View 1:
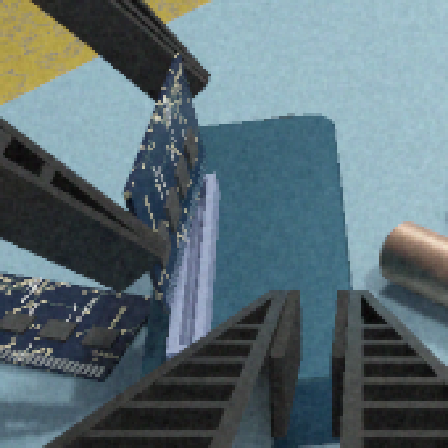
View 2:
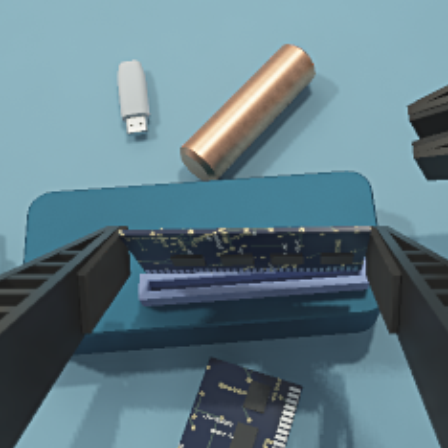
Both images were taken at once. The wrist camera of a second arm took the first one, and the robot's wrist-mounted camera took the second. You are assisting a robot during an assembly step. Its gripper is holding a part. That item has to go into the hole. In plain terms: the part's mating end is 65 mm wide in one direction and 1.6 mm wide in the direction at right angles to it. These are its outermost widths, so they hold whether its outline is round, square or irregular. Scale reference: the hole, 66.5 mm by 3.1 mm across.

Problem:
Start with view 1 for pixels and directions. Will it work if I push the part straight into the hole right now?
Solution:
No. Swing the part's upper end 3° toward the camera, pivoting on its bottom. Turn it 5° counterclockwise, as seen from its upper end. Then slide it straight in.
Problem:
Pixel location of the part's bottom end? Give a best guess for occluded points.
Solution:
[187, 230]
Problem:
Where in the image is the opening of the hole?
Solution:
[193, 253]
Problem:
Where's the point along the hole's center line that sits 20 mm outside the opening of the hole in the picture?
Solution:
[177, 190]
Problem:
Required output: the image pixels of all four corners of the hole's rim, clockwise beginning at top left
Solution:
[195, 180], [205, 179], [191, 343], [178, 344]
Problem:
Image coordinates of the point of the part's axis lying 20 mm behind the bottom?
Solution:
[168, 162]
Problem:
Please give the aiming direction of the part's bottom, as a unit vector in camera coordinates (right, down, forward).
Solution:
[0.12, 0.78, 0.62]
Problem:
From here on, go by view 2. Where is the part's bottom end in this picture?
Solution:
[253, 270]
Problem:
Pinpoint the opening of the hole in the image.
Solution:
[254, 278]
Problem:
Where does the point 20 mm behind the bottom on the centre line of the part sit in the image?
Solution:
[247, 247]
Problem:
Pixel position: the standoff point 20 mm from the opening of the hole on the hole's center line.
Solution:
[252, 254]
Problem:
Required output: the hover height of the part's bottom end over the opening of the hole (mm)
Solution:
7.3
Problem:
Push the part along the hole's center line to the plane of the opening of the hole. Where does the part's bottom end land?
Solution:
[254, 278]
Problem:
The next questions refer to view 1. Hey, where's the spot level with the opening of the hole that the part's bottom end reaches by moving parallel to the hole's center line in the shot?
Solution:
[193, 253]
